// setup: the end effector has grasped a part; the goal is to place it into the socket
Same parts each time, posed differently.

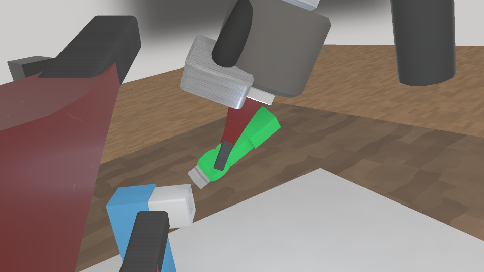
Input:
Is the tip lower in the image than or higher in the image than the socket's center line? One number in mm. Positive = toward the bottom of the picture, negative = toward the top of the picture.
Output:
-16.8
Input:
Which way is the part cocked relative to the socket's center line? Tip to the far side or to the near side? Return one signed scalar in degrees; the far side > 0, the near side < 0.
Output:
-6
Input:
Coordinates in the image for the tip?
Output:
(193, 181)
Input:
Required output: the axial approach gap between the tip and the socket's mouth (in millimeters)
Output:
6.1

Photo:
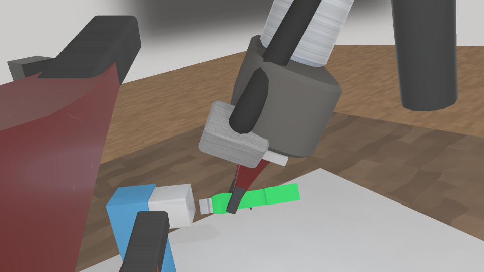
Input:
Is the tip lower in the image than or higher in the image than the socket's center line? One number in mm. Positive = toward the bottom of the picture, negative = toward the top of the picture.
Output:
2.4
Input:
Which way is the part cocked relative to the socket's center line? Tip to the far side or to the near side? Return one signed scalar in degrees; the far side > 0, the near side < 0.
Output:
-6
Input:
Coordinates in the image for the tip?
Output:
(200, 207)
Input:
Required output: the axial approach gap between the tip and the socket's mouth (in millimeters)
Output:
6.2
